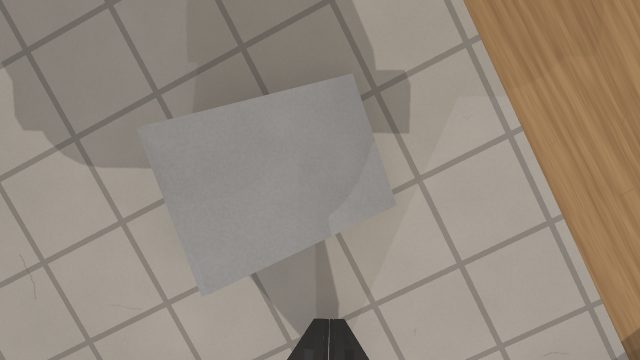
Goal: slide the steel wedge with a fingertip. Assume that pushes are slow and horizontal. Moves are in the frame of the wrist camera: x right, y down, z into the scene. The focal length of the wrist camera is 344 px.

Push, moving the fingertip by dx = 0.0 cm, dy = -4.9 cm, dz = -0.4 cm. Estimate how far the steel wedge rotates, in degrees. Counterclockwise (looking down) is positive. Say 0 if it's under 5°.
25
